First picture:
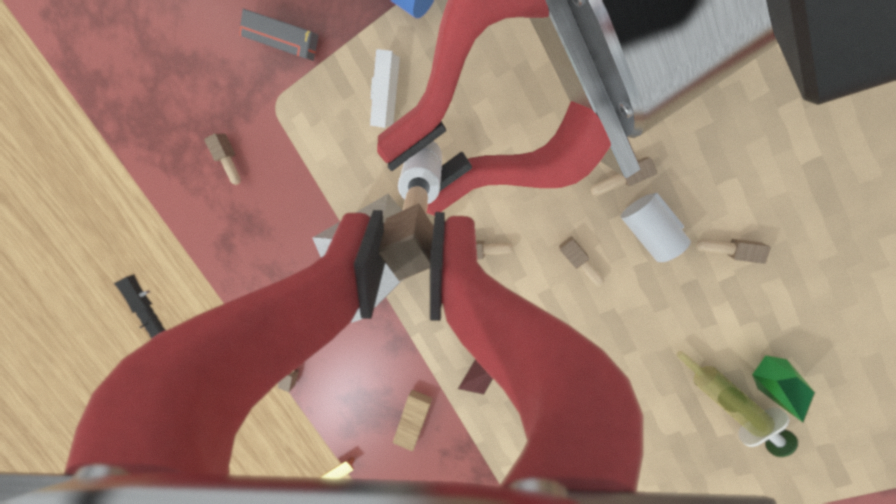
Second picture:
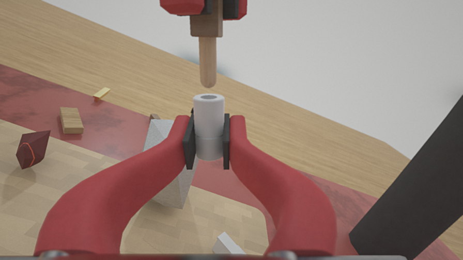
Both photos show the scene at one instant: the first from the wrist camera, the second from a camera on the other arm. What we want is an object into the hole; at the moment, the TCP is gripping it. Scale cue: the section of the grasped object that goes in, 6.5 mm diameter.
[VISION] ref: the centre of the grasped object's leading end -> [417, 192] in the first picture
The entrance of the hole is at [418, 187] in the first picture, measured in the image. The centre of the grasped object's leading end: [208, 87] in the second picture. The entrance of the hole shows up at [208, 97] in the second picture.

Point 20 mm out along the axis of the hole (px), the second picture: [207, 43]
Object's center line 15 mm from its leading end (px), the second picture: [207, 47]
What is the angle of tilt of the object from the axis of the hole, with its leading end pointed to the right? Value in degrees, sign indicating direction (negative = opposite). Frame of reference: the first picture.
0
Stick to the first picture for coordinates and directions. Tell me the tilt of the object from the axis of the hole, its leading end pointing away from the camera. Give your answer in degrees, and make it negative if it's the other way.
0
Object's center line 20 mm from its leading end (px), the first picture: [411, 228]
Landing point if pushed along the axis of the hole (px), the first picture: [418, 187]
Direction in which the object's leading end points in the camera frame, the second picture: [-0.02, 0.92, 0.39]
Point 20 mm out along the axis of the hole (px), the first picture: [412, 220]
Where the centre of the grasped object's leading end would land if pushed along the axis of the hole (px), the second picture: [208, 97]
